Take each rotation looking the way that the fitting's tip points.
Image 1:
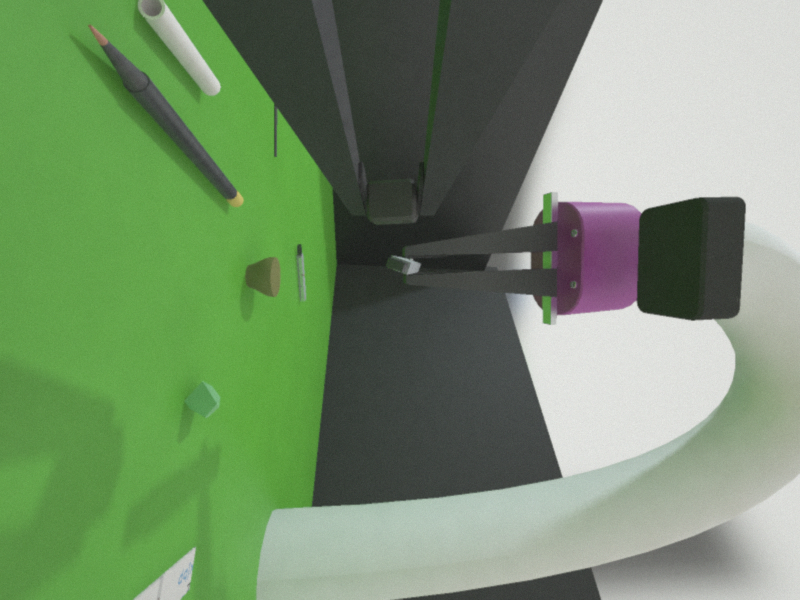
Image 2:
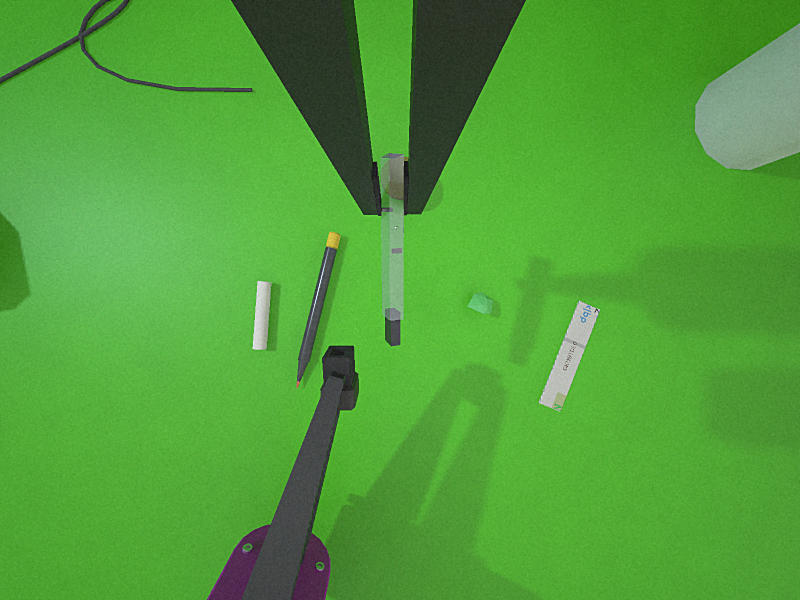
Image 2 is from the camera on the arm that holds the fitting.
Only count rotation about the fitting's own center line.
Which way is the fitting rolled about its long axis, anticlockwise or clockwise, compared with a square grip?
anticlockwise
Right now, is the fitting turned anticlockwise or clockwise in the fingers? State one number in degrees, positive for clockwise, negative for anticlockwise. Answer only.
-22
